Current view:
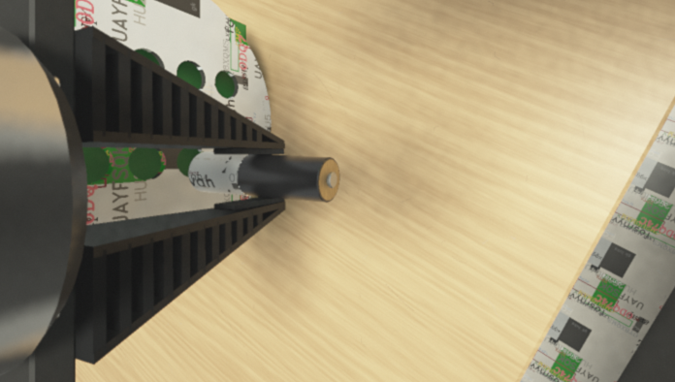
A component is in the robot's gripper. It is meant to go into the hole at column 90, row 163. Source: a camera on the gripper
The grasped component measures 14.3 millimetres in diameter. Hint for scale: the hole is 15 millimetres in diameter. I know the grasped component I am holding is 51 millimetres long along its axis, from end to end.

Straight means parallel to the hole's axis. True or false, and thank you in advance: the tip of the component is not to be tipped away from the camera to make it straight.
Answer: False

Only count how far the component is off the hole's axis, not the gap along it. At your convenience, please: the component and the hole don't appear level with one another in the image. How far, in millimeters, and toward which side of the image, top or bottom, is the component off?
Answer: Toward the bottom, 3.2 mm

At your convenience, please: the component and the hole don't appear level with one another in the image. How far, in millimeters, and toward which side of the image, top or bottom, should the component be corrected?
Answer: Toward the top, 3.2 mm

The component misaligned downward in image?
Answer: Yes

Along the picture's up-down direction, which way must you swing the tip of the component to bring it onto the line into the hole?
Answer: Downward

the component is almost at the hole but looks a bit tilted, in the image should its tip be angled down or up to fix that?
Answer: its tip should be angled down.

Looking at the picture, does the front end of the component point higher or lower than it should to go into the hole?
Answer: higher

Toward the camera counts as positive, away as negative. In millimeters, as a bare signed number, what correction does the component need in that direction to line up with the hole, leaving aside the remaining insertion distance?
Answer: 14.0

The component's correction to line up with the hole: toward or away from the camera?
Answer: Toward
